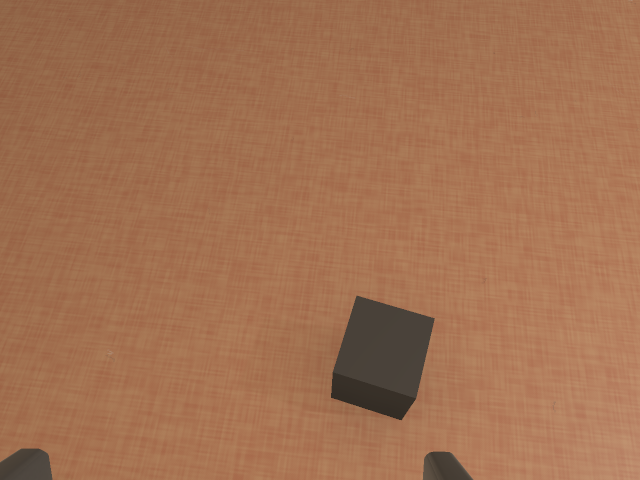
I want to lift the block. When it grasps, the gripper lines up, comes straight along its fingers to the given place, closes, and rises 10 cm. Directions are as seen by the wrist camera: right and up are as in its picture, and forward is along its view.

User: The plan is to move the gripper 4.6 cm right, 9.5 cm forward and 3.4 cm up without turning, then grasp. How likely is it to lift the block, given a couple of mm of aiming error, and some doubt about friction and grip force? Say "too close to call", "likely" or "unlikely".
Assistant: unlikely

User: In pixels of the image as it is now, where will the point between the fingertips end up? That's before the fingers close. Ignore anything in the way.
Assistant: [397, 277]

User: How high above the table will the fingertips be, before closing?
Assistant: 4.2 cm

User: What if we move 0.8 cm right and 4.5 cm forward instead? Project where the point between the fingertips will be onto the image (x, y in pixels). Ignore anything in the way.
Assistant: [288, 407]
